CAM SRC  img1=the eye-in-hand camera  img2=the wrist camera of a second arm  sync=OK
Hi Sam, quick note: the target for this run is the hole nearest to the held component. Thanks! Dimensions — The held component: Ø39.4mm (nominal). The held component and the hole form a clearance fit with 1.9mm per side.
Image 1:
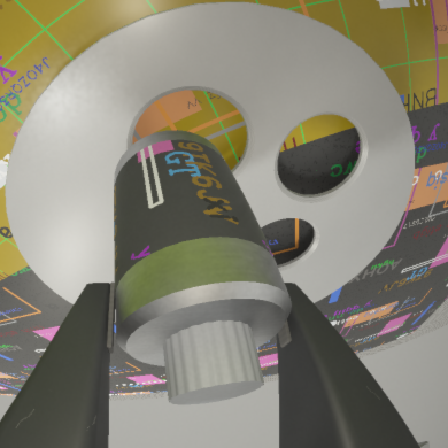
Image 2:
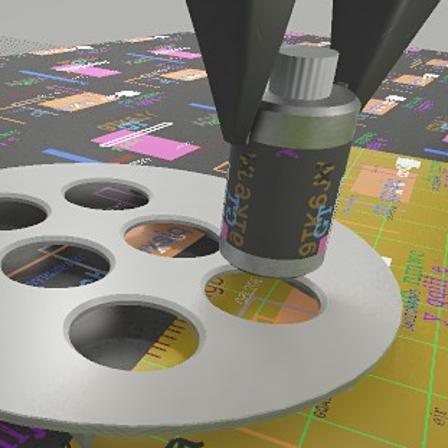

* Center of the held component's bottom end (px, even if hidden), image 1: (170, 178)
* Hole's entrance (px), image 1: (192, 146)
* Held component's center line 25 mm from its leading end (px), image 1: (183, 227)
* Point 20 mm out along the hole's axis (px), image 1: (202, 178)
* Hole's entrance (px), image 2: (262, 290)
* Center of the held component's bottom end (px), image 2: (269, 255)
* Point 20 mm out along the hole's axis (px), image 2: (272, 241)
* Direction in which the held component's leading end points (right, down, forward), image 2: [-0.02, 0.80, 0.60]
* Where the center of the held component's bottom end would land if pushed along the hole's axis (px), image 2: (265, 277)
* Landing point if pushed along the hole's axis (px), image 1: (168, 163)
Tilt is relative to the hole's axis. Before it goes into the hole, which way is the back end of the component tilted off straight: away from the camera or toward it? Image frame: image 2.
The back end is tilted 4° toward the camera.
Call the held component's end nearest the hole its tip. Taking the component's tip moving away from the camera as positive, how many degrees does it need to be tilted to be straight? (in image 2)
-4°
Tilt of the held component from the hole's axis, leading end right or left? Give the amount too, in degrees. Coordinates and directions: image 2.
1 degree right
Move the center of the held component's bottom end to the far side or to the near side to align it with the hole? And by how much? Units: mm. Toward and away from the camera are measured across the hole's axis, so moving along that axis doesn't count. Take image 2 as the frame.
11.5 mm to the near side
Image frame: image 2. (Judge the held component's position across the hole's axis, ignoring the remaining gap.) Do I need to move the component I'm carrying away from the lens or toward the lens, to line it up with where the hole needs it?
I need to move it toward the lens.
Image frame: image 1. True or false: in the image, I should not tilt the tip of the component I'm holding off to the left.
True
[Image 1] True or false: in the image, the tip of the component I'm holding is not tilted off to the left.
False
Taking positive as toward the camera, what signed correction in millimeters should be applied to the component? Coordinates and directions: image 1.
+5.2 mm
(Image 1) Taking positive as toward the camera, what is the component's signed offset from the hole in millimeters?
-5.2 mm
